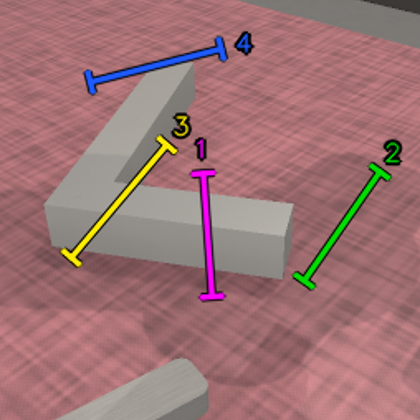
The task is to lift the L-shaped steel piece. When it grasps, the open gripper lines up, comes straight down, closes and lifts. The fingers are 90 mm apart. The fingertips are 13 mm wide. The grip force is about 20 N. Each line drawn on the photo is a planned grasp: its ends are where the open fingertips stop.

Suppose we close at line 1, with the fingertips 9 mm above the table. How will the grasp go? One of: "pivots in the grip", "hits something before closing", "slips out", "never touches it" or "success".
pivots in the grip
